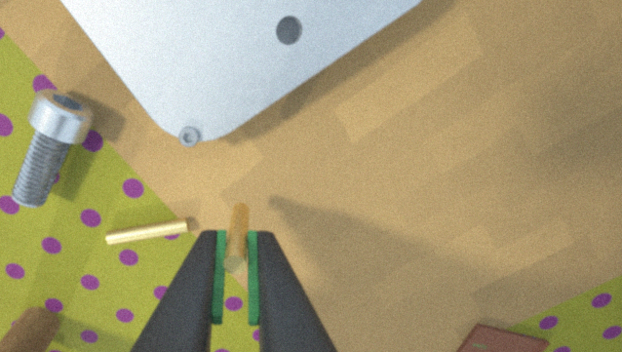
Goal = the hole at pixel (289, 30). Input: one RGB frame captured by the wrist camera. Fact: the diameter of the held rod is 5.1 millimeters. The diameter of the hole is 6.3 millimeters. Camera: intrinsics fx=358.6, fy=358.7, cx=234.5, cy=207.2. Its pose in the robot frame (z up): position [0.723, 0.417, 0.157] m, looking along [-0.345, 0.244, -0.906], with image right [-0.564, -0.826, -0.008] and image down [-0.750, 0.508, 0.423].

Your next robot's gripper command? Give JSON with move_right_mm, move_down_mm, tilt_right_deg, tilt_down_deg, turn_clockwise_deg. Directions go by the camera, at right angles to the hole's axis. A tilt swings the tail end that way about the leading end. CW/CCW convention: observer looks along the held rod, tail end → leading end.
{"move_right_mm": 11.2, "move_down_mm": -47.1, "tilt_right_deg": 3, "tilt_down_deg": 0, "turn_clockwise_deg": 0}
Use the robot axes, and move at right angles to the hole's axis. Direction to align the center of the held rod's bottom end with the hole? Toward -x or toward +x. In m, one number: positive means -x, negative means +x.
-0.033
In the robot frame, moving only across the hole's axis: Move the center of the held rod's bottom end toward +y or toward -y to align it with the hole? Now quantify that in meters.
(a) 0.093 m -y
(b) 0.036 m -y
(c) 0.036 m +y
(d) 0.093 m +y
b
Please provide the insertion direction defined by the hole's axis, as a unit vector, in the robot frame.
[0.00, 0.00, -1.00]
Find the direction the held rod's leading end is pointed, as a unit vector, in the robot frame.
[-0.02, -0.05, -1.00]
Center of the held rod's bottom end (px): x=240, y=210
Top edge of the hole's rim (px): x=290, y=15
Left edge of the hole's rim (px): x=275, y=30
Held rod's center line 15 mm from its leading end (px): x=238, y=236
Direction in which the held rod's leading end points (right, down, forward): [0.06, -0.43, 0.90]
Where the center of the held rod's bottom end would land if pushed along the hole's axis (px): x=240, y=210
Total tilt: 3°
